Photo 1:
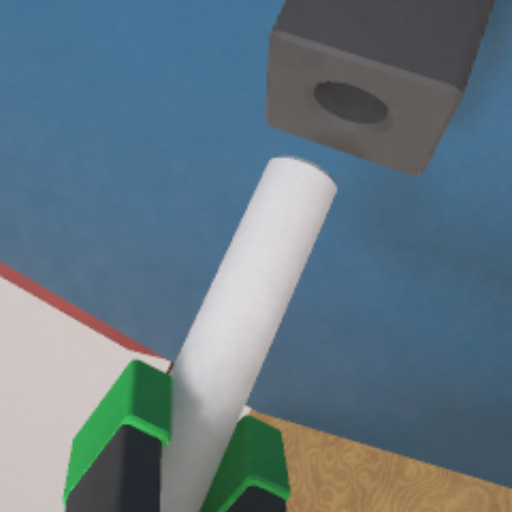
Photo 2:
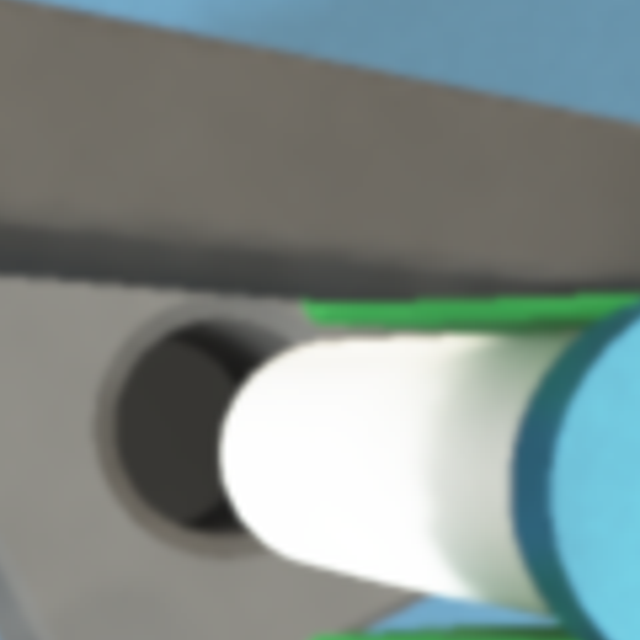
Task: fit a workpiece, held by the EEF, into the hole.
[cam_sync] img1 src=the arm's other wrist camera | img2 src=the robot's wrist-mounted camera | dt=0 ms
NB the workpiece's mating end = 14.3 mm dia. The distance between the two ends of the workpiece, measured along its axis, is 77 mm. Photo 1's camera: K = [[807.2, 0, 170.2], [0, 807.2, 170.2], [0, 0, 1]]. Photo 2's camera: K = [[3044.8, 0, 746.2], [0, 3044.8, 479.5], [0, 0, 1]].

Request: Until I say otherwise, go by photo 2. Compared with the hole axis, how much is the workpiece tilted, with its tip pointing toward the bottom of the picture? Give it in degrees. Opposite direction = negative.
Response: -2
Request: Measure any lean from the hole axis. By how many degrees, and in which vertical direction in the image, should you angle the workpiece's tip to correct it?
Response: 2° down
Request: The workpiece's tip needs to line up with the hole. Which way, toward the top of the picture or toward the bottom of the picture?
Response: up
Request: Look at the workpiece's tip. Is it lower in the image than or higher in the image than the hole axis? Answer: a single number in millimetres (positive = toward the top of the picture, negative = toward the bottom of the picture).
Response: -1.9
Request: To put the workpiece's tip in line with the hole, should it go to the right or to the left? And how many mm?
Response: left, 4.0 mm
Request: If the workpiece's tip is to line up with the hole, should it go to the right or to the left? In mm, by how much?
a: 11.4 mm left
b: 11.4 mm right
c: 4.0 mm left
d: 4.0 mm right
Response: c
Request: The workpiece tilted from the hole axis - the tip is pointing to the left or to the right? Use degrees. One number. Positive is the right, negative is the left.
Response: -1
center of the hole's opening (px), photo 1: [347, 108]
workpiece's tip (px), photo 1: [303, 173]
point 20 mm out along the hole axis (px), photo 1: [313, 196]
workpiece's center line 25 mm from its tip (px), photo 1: [253, 286]
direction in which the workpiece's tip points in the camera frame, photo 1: [0.43, -0.84, 0.32]
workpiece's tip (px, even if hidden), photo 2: [329, 452]
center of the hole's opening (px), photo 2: [227, 426]
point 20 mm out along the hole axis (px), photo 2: [283, 422]
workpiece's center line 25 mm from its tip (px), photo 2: [428, 461]
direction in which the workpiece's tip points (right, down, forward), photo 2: [-0.36, -0.03, 0.93]
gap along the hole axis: 15.0 mm
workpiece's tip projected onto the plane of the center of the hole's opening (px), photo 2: [285, 454]
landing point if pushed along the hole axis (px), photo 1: [329, 109]
